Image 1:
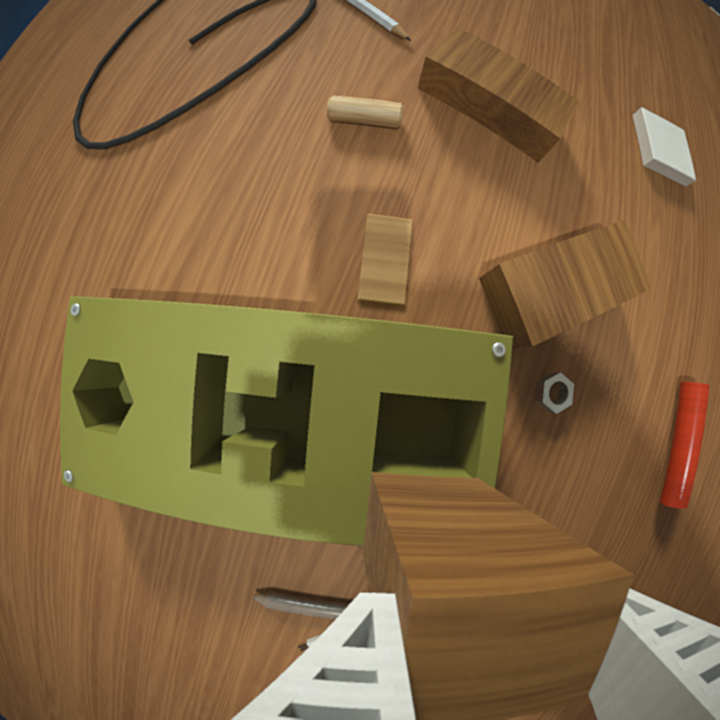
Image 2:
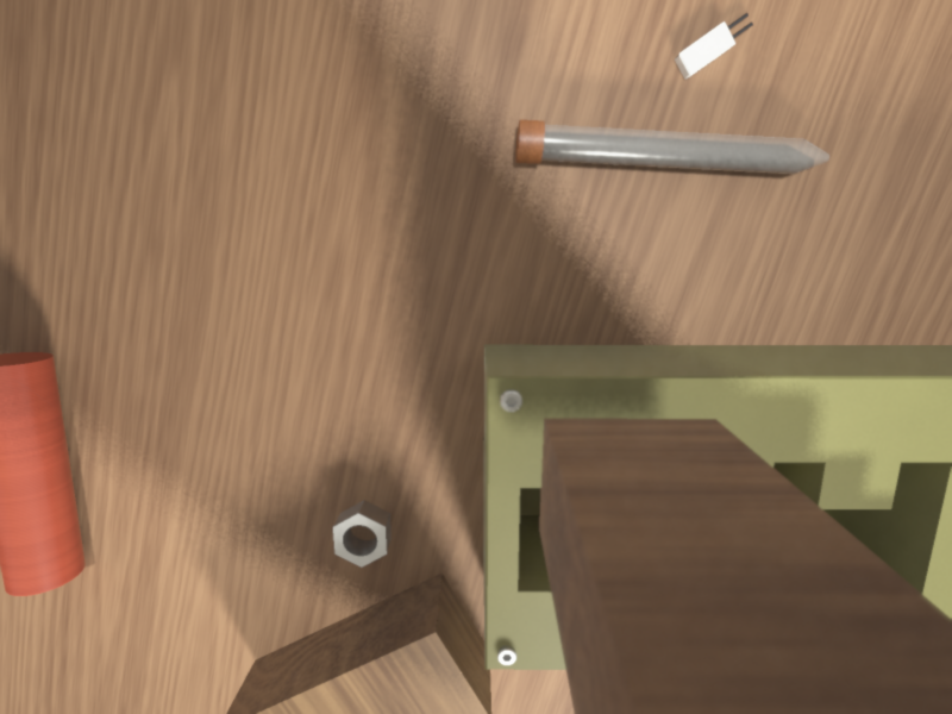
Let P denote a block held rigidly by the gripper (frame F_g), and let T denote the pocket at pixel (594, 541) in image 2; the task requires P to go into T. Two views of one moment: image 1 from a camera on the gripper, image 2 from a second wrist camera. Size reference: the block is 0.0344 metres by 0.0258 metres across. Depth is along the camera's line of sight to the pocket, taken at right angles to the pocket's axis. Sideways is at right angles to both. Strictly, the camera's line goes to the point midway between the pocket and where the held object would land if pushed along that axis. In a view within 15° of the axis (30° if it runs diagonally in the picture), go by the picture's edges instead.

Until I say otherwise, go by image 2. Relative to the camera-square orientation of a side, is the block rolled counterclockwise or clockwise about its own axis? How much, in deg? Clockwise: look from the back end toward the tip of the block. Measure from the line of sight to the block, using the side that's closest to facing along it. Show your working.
Across its tip, its midline runs from (541, 475) to (707, 476)
Square to the camera, that would run from (551, 511) to (701, 438)
So it's rolled about 30° clockwise
Answer: clockwise, 30 degrees
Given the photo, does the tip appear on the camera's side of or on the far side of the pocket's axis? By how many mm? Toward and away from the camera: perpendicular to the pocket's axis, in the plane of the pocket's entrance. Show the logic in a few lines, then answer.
Image 2: tip at (624, 475), pocket at (594, 541)
Image 1: tip at (421, 514), pocket at (430, 438)
Let g be the gap along the axis, d the offset away from image 2's camera, and s the offset to the right in image 2
s ≈ 12.4 mm
In image 2 it looks -9.9 mm out along the axis: 0.58 g + 0.81 d - 0.07 s = -9.9
In image 1 it looks 14.5 mm out along the axis: 0.28 g - 0.86 d - 0.43 s = 14.5
Solving: g = 11.4 mm, d = -19.3 mm
Answer: camera's side, 19.3 mm
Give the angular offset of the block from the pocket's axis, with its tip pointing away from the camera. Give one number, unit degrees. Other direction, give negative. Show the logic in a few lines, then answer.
If it were straight, the block would be seen about 31° from end-on
It's seen about 33° from end-on
Its back end leans 33 - 31 = 2° away from the camera, so its tip points towards the camera
Answer: -2
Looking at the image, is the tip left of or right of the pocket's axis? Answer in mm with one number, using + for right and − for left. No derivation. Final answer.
12.4
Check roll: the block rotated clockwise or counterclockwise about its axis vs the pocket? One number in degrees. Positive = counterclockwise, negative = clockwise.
0
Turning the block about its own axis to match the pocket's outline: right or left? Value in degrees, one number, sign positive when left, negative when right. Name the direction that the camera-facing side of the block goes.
0
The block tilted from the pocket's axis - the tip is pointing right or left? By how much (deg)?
right, 2 degrees
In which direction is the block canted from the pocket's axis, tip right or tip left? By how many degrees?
right, 2 degrees
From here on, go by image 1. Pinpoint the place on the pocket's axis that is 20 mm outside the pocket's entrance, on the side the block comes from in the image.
(444, 451)
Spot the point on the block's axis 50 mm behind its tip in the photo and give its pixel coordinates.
(469, 590)
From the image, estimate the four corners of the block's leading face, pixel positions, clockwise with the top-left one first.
(371, 472), (478, 478), (466, 551), (362, 548)
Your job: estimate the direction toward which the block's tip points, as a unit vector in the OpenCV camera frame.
[-0.04, 0.08, 1.00]
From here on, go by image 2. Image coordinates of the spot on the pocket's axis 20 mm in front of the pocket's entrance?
(618, 599)
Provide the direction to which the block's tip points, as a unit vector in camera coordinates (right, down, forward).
[0.01, -0.27, 0.96]
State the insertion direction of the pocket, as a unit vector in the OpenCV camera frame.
[0.00, -0.21, 0.98]
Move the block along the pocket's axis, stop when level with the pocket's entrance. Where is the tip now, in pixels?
(609, 453)
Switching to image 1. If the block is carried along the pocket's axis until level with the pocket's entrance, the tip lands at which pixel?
(415, 502)
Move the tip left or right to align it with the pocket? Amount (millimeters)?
right, 4.5 mm
